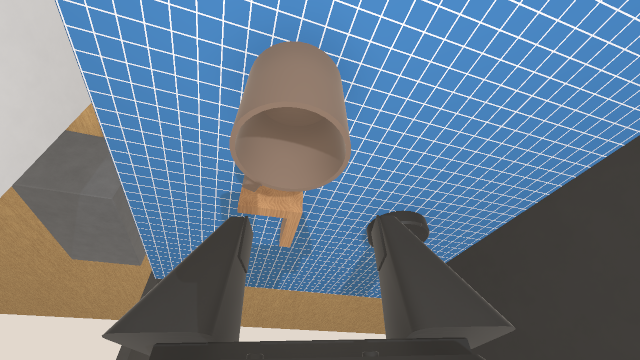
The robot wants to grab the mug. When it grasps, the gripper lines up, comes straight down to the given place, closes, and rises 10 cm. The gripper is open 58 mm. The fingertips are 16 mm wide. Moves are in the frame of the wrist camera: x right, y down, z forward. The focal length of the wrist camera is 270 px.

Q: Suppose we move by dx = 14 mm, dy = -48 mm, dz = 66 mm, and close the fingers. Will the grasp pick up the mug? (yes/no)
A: yes
